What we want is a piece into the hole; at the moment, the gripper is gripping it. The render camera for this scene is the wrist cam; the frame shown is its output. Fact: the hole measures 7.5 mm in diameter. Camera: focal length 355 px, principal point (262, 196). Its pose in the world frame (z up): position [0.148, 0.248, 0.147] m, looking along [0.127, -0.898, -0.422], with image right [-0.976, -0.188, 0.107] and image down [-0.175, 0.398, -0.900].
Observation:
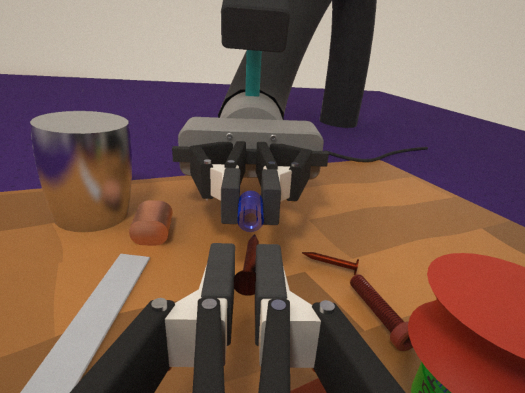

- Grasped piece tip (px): (254, 234)
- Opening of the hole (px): (250, 220)
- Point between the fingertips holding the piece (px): (245, 266)
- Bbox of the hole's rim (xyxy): [243, 214, 257, 226]
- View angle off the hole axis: 29°
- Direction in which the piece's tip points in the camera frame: [0.05, -0.38, 0.93]
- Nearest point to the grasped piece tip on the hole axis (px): (250, 233)
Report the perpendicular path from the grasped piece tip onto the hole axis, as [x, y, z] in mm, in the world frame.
[2.1, 0.5, 0.6]
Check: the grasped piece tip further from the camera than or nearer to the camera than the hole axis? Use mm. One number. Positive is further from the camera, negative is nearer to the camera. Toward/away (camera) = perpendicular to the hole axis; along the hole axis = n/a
0.8
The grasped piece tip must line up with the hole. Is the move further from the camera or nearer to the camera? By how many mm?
Nearer, 0.8 mm
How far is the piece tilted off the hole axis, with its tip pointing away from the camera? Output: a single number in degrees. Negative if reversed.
3
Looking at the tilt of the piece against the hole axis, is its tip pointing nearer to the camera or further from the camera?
Further
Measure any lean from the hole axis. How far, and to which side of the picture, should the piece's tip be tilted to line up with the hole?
5° to the left
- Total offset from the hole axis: 2.2 mm
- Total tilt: 5°
